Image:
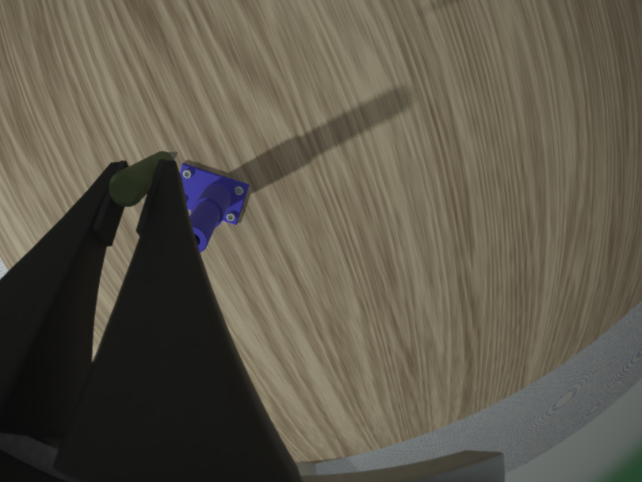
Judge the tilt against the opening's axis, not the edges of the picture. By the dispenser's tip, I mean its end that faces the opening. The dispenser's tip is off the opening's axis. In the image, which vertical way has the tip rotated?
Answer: Down

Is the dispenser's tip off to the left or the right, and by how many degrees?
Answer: The left, 11°

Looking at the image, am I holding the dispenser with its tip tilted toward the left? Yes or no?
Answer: Yes

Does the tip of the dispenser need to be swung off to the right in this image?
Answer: Yes.

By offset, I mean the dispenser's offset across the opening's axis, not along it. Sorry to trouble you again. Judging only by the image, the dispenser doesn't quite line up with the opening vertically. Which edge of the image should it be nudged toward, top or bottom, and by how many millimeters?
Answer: Bottom, 44.7 mm

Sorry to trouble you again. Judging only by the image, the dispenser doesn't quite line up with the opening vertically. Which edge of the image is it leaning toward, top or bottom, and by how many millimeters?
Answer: Top, 44.7 mm

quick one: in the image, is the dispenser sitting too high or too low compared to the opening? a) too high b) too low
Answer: a

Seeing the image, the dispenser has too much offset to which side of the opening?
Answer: The left

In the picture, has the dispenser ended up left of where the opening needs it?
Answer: Yes
